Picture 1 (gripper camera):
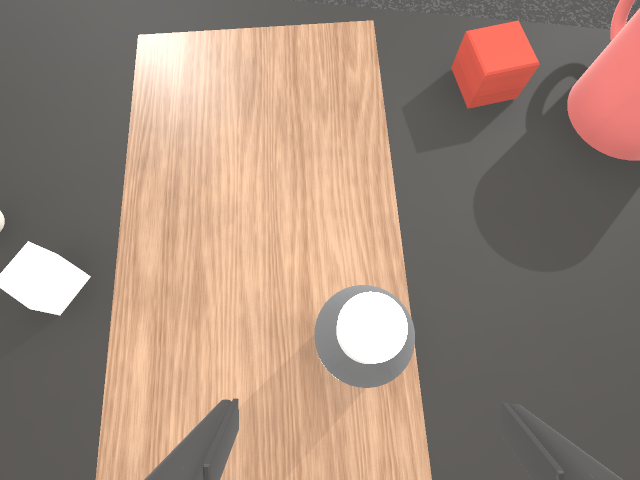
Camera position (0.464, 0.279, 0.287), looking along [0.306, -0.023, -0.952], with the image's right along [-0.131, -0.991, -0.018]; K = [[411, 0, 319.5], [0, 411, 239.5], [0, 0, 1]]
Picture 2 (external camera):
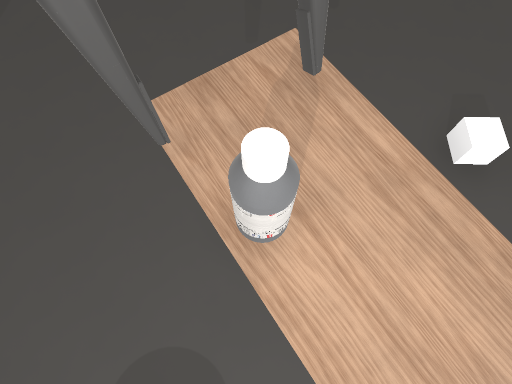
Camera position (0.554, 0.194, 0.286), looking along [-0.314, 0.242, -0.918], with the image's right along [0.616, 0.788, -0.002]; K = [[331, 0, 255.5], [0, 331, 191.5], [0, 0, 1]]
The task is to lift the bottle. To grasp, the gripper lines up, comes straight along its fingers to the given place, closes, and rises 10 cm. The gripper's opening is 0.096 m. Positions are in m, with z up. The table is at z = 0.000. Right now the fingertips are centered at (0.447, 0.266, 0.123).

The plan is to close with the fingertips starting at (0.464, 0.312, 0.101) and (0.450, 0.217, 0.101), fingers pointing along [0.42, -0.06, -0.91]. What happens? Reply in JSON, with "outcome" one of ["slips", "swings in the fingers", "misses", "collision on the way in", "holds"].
{"outcome": "misses"}
